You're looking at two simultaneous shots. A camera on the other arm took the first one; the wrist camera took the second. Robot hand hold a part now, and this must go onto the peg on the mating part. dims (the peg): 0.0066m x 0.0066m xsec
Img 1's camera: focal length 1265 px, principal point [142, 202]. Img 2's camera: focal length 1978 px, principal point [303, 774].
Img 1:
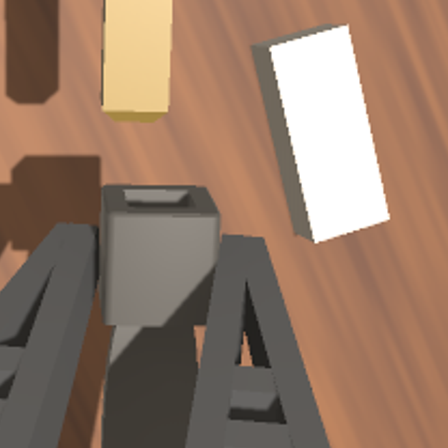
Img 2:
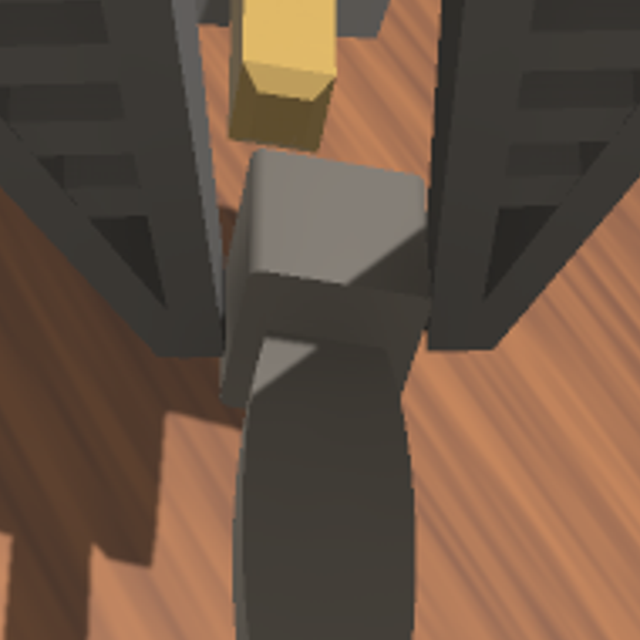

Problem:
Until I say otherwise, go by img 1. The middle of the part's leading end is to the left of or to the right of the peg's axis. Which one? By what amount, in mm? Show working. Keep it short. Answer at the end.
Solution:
Leading end at [159, 198], peg at [133, 118]
Gap along the axis ≈ 8.9 mm
Pushed straight on, it lands at [162, 115]
Its miss has a component of 29.3 px to the right
Scale that way ≈ 9.65 px/mm
Offset = 29.3 / 9.65 = 3.0 mm
=> right, 3.0 mm

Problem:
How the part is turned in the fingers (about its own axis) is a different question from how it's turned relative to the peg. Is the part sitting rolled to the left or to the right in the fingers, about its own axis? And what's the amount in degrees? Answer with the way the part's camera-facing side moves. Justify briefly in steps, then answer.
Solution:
Across its leading end, its midline runs from [103, 197] to [214, 199]
Square in the fingers, that would run from [104, 194] to [214, 202]
So it's rolled about 13° to the right
=> right, 13°

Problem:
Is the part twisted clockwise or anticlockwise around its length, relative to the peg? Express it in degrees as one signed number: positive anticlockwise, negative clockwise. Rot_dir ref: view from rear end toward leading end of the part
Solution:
-1

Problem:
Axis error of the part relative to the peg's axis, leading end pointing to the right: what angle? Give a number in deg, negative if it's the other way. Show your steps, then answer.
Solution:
Leading end at [159, 198]
20 mm back along its center line: [151, 373]
If it were straight, that would be at [152, 374]
The difference has a component of 0.9 px to the left
At about 9.07 px/mm, that's 0.9 / 9.07 = 0.1 mm
Its rear end leans asin(0.1 / 20) = 0° that way
=> 0

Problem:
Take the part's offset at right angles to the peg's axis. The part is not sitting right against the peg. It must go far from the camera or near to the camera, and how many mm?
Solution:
Near to the camera, by 1.9 mm.

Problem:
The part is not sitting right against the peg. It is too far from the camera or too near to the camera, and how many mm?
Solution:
Too far from the camera, by 1.9 mm.

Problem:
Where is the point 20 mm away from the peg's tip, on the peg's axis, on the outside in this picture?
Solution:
[127, 302]

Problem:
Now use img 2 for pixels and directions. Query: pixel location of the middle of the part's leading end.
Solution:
[322, 229]

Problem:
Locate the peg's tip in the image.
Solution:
[280, 119]

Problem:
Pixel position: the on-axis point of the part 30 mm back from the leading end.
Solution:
[324, 562]

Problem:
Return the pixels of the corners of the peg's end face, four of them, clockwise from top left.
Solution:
[258, 92], [313, 100], [303, 147], [249, 138]

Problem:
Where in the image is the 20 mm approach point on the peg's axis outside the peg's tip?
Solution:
[280, 313]

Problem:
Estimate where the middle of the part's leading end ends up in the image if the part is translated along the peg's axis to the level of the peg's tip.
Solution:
[320, 147]

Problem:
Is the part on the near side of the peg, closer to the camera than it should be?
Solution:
No
